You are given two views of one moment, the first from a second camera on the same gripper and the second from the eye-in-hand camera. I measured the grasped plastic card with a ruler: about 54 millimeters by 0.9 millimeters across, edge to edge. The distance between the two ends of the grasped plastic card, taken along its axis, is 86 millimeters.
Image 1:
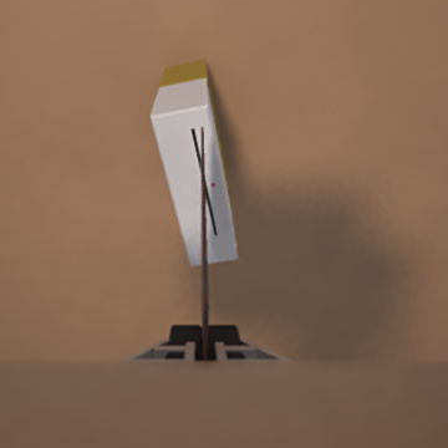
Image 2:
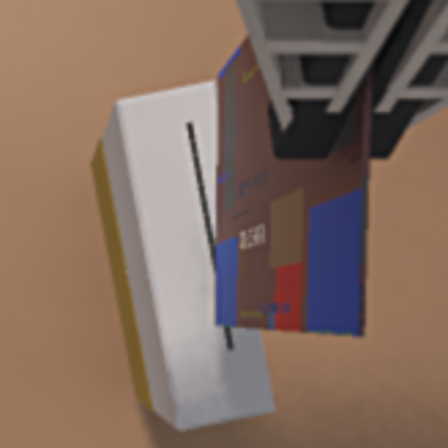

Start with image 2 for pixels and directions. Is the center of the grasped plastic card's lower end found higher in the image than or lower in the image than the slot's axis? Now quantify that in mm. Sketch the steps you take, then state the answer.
Tip at (217, 202), slot at (210, 237)
Gap along the axis ≈ 15.2 mm
Pushed straight in, it lands at (204, 210)
Its miss has a component of 27.3 px toward the top of the picture
Scale that way ≈ 4.28 px/mm
Offset = 27.3 / 4.28 = 6.4 mm
Answer: 6.4 mm higher

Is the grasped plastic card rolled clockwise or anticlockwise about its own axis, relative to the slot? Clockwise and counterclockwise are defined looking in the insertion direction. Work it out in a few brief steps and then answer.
Across its tip, its midline runs from (216, 319) to (219, 81)
Matched to the slot, that would run from (238, 317) to (196, 84)
So it's rolled about 11° clockwise
Answer: clockwise
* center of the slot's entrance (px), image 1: (205, 186)
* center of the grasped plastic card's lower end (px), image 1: (202, 190)
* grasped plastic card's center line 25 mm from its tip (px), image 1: (202, 227)
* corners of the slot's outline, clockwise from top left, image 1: (191, 130), (194, 130), (217, 233), (214, 234)
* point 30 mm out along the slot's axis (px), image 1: (206, 225)
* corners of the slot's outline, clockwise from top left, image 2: (186, 126), (193, 125), (233, 346), (227, 347)
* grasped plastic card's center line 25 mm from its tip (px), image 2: (245, 185)
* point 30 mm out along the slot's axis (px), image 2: (240, 224)
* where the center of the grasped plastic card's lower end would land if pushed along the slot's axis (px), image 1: (201, 173)
